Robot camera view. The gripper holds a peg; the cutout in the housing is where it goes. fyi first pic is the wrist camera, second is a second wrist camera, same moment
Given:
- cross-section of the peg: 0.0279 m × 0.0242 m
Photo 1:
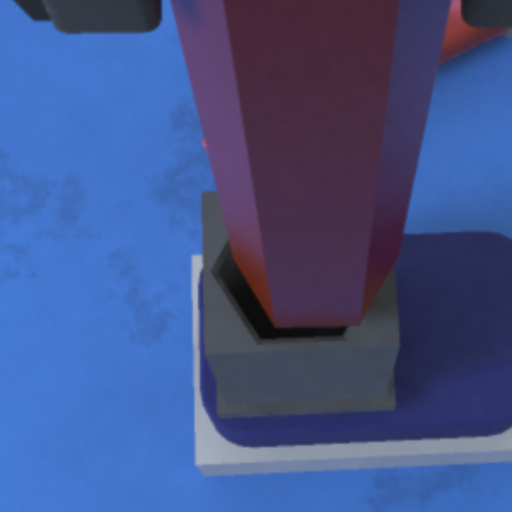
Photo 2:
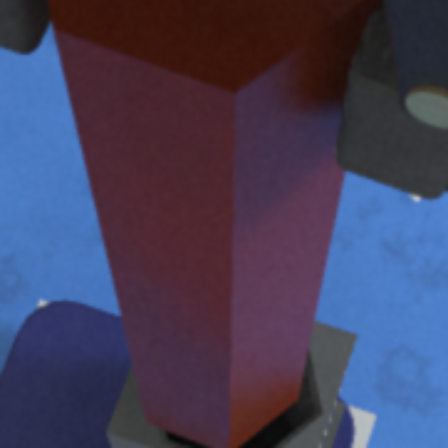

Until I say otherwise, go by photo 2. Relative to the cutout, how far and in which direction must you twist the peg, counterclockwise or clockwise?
Twist it 2° counterclockwise.
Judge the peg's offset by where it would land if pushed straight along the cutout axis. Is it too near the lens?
No
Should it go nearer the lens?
Yes
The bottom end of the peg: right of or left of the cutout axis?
Left
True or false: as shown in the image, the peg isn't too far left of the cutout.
False
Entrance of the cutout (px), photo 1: [299, 267]
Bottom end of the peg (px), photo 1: [316, 256]
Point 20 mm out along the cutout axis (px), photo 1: [296, 233]
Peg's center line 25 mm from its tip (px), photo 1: [315, 210]
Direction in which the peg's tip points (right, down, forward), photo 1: [-0.02, 0.26, 0.97]
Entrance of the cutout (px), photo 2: [233, 383]
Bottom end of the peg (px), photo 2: [215, 368]
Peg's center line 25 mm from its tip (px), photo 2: [214, 320]
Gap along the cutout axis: 5.6 mm
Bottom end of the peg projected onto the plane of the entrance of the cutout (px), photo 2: [215, 377]
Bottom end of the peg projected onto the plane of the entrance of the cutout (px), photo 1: [316, 265]
